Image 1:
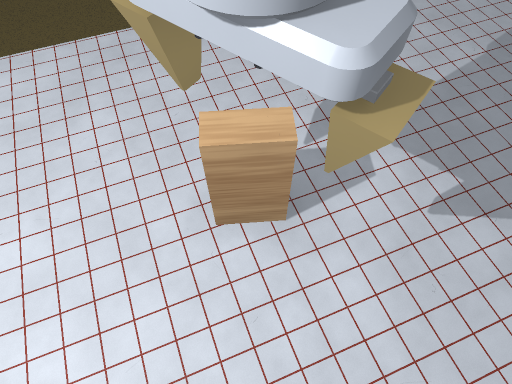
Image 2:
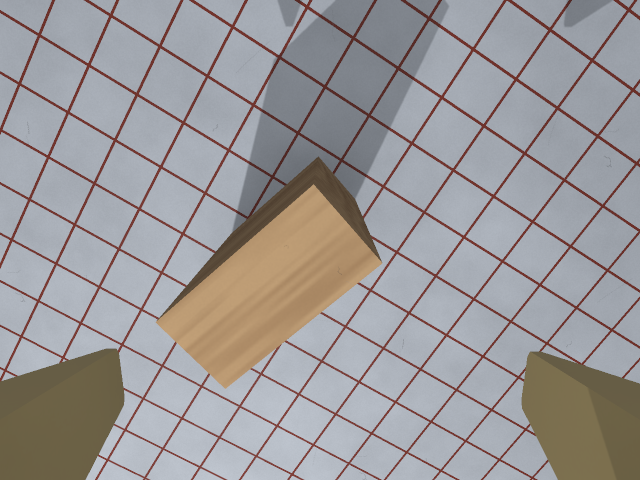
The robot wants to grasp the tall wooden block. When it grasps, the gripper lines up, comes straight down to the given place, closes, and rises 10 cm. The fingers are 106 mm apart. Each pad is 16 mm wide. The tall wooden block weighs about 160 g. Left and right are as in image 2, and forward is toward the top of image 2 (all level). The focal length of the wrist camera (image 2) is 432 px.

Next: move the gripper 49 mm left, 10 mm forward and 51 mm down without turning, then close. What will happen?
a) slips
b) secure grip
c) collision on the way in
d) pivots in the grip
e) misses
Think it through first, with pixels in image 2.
Open fingertips: (49, 275) and (333, 277)
Their height above the table: 97 mm
Way in: a finger hits the tall wooden block at (335, 283).
Answer: c

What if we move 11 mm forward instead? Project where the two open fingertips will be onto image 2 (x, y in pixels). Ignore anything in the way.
(116, 337) and (529, 340)

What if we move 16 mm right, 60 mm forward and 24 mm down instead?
(190, 138) and (568, 139)
